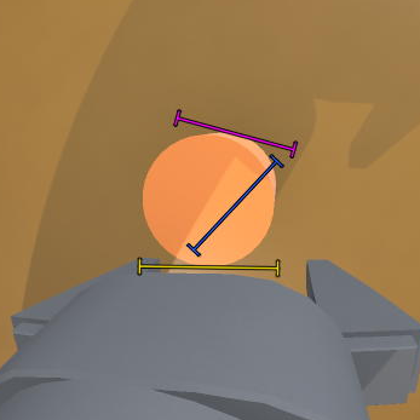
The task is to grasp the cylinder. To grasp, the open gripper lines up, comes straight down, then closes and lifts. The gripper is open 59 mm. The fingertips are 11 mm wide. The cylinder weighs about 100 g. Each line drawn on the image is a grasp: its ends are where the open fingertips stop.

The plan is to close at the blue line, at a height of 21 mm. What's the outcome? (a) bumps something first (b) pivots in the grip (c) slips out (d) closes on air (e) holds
e
